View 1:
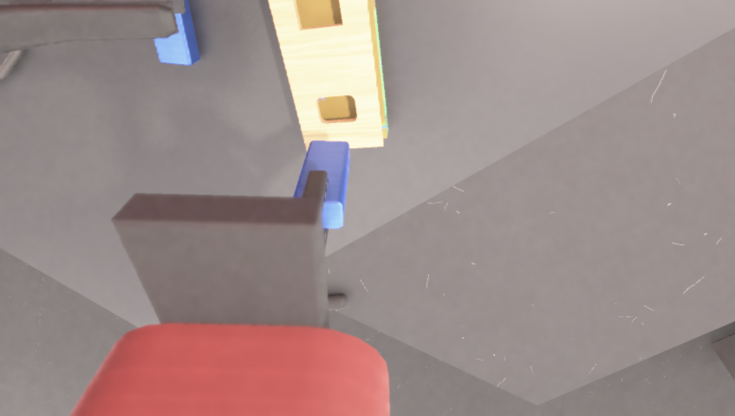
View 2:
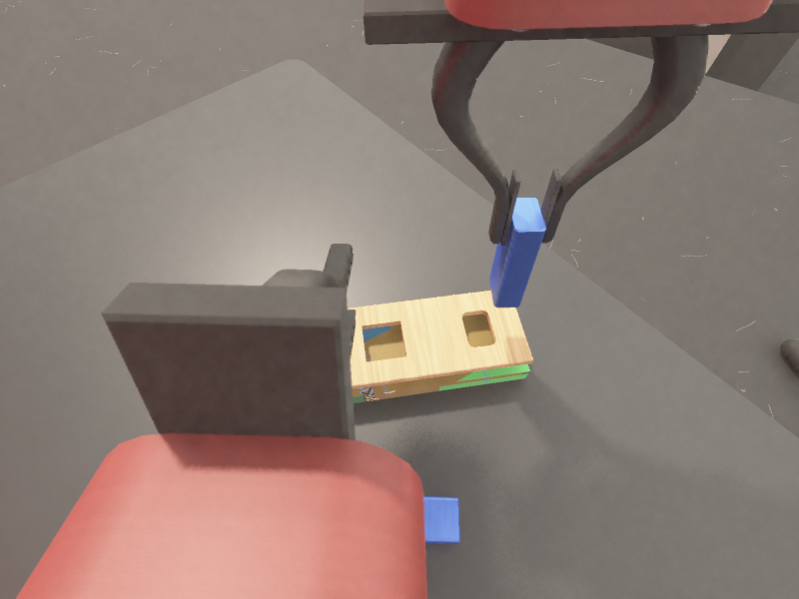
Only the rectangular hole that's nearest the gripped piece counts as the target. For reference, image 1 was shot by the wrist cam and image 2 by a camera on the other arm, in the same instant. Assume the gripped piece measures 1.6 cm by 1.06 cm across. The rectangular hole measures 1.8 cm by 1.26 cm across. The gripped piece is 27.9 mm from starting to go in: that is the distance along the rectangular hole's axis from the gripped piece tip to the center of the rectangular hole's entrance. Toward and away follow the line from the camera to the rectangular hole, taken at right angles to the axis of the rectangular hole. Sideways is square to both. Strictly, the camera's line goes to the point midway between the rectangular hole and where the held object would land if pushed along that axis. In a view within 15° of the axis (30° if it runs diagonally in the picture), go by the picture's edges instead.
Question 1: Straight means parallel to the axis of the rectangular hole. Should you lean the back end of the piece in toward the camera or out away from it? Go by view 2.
toward

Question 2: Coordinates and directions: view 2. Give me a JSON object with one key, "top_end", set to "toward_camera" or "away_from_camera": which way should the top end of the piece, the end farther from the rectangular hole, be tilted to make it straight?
{"top_end": "toward_camera"}

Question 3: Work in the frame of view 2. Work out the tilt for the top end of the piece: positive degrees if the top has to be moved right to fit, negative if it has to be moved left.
+4°

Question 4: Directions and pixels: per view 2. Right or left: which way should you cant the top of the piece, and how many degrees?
Right, 4 degrees

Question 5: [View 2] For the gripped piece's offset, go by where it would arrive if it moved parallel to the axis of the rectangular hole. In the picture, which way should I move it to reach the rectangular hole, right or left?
left

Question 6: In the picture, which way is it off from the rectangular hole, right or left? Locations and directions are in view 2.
right

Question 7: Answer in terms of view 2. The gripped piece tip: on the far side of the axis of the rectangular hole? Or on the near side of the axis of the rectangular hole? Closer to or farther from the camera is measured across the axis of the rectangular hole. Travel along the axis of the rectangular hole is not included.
far side

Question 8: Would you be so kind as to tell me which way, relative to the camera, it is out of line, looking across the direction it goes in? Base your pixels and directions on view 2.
Away from the camera

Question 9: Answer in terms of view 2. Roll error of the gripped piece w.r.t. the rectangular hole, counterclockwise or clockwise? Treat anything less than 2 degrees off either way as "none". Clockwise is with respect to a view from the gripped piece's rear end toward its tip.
clockwise
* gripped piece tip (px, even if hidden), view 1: [330, 152]
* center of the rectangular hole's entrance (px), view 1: [336, 110]
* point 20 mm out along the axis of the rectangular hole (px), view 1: [328, 129]
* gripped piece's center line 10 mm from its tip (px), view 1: [327, 164]
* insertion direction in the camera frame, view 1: [0.11, -0.61, 0.78]
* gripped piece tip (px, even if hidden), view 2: [504, 292]
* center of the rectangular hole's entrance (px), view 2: [478, 328]
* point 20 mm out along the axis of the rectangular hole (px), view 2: [486, 306]
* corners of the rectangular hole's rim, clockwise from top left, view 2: [460, 312], [487, 309], [497, 344], [469, 348]
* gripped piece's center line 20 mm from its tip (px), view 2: [513, 259]
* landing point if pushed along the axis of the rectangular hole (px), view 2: [490, 324]
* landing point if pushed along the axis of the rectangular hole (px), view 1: [341, 122]
